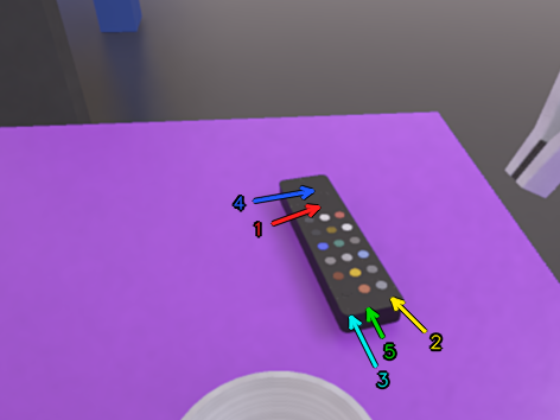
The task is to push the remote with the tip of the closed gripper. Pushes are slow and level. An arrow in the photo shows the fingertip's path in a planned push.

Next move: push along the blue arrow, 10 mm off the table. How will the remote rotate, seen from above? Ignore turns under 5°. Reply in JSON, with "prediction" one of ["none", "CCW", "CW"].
{"prediction": "CW"}
